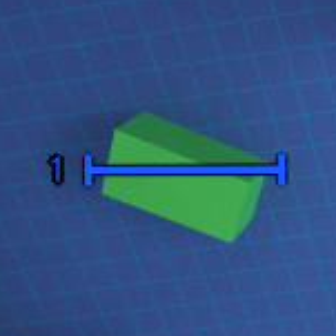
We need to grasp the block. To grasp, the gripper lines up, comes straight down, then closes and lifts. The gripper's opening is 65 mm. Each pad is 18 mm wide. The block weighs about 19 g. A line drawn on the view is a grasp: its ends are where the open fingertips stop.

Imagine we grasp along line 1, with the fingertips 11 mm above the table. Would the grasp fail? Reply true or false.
false
